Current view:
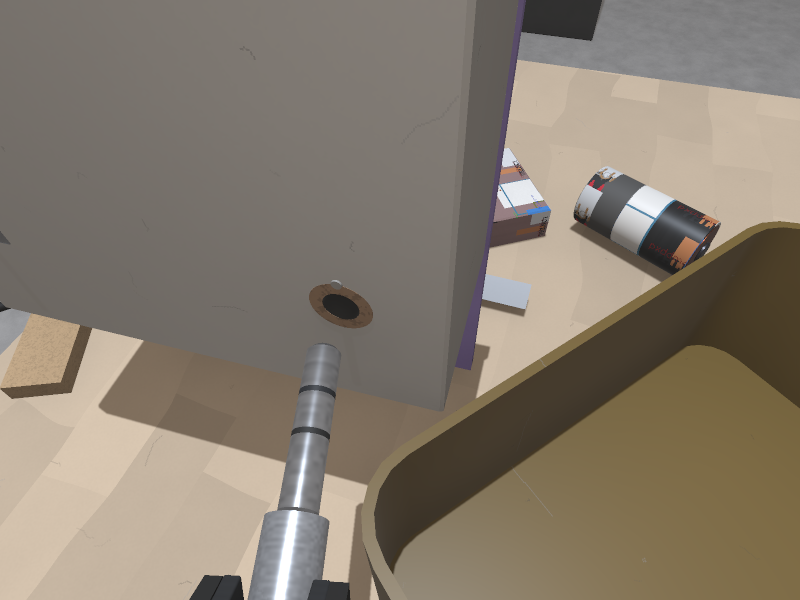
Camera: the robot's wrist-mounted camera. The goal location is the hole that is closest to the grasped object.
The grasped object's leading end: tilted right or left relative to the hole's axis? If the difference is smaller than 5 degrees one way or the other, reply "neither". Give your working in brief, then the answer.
Leading end at (324, 349)
30 mm back along its center line: (297, 519)
If it were straight, that would be at (253, 509)
The difference has a component of 43.6 px right
At about 6.64 px/mm, that's 43.6 / 6.64 = 6.6 mm
Its tail end leans asin(6.6 / 30) = 13° that way, so its leading end points left
Answer: Left

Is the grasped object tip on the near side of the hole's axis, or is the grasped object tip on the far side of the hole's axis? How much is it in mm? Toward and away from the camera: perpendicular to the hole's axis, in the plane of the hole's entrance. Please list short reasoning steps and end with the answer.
Leading end at (324, 349), hole at (340, 307)
Gap along the axis ≈ 5.4 mm
Pushed straight in, it lands at (335, 326)
Its miss has a component of 19.8 px to the far side
Scale that way ≈ 2.95 px/mm
Offset = 19.8 / 2.95 = 6.7 mm
Answer: Far side, 6.7 mm

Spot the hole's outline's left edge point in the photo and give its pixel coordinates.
(322, 299)

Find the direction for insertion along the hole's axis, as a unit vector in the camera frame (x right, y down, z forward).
[0.27, -0.75, 0.60]

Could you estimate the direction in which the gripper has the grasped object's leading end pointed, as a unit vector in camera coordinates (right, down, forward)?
[0.06, -0.80, 0.59]

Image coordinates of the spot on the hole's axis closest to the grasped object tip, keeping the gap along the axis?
(330, 330)
